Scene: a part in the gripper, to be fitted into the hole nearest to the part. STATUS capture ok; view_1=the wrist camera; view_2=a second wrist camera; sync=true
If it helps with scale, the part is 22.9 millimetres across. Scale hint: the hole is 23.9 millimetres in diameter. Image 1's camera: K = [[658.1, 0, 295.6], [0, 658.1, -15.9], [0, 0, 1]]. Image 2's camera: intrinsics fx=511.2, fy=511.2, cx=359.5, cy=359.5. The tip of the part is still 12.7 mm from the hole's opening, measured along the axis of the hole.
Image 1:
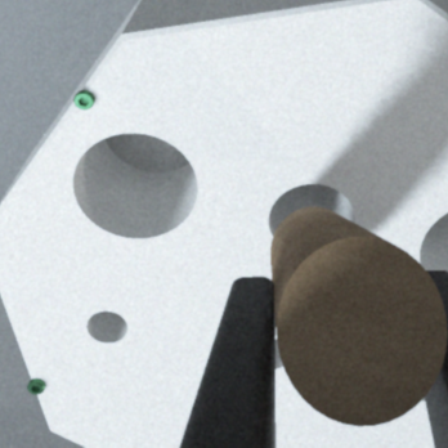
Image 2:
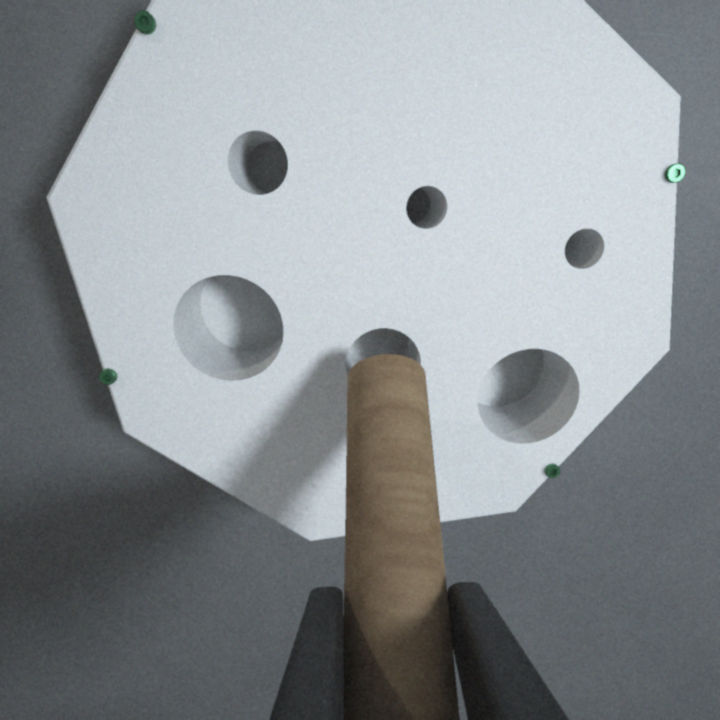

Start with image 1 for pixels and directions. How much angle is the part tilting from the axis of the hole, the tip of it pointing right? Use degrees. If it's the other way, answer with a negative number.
-4
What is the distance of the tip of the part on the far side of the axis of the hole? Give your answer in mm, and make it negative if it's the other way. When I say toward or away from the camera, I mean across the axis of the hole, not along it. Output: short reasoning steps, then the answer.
Image 1: tip at (314, 253), hole at (311, 220)
Image 2: tip at (386, 378), hole at (383, 364)
Let g be the gap along the axis, d the offset away from image 1's camera, and s the offset to the right in image 1
s ≈ 0.0 mm
In image 1 it looks 7.9 mm out along the axis: 0.62 g + 0.79 d = 7.9
In image 2 it looks 4.1 mm out along the axis: 0.33 g - 0.93 d - 0.14 s = 4.1
Solving: g = 12.6 mm, d = 0.1 mm
Answer: 0.1
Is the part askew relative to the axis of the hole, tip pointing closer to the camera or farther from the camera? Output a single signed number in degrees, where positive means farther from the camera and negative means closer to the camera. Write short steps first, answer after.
If it were straight, the part would be seen about 41° from end-on
It's seen about 7° from end-on
Its back end leans 41 - 7 = 34° closer to the camera, so its tip points farther from the camera
Answer: 34
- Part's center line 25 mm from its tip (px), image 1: (322, 266)
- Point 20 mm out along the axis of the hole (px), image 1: (315, 273)
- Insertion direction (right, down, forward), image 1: [-0.03, -0.31, 0.95]
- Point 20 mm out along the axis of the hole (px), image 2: (388, 387)
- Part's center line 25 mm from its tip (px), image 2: (389, 456)
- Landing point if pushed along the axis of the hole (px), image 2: (383, 364)
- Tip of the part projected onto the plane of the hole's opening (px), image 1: (311, 221)
